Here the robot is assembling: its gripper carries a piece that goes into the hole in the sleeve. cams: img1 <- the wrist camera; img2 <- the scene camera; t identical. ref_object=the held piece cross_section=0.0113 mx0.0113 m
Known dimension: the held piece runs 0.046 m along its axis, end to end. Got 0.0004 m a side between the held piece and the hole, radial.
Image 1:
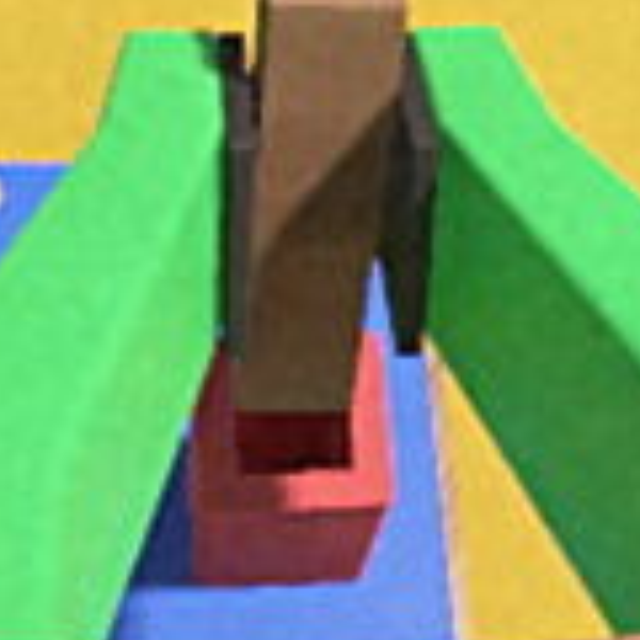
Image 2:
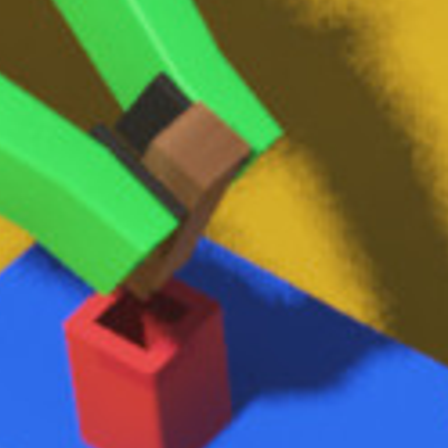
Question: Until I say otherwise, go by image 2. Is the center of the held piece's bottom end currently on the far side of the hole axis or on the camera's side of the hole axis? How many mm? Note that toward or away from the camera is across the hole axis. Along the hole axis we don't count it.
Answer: 0.8 mm to the far side
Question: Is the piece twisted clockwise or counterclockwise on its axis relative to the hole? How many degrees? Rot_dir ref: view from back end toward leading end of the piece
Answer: 2 degrees clockwise
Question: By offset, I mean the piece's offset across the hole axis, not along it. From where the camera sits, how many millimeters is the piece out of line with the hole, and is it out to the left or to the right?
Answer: 1.1 mm, to the right
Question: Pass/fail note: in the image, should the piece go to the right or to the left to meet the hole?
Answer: To the left
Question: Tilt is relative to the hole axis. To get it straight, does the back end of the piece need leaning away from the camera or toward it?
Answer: Away from the camera
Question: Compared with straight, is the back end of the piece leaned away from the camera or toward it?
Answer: Toward the camera
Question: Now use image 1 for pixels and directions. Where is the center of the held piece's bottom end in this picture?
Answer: [289, 370]
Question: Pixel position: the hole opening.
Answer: [293, 419]
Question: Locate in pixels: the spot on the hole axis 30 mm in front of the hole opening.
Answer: [316, 304]
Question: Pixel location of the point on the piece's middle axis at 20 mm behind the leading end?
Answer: [307, 212]
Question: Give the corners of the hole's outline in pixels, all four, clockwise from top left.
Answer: [231, 369], [346, 364], [356, 470], [237, 476]
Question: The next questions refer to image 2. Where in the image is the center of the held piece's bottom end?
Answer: [141, 258]
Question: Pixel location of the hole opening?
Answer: [142, 315]
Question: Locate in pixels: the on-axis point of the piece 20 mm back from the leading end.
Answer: [167, 210]
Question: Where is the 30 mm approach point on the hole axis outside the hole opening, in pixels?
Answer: [127, 198]
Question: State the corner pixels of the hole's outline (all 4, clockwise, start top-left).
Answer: [91, 321], [137, 278], [192, 308], [147, 352]
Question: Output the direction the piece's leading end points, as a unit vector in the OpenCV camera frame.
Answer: [-0.38, 0.42, 0.82]
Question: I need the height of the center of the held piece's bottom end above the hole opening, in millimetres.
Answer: 13.7
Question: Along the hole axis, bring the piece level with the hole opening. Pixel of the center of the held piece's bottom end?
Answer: [148, 310]
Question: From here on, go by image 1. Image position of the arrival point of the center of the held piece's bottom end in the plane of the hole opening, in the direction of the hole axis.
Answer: [280, 419]
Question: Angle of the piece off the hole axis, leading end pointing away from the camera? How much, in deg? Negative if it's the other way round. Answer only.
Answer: -24
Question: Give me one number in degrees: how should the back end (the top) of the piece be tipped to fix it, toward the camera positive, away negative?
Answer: +24°
